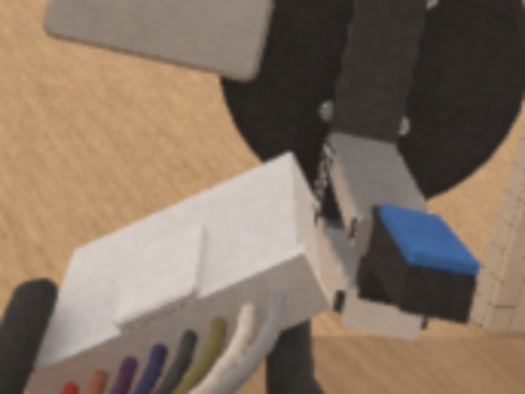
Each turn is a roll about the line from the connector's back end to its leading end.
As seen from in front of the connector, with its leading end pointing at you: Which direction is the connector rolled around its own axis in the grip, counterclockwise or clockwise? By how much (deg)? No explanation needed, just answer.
25.7° clockwise

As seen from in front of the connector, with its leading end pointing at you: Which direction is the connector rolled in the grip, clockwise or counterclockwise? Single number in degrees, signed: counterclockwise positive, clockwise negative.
-25.7
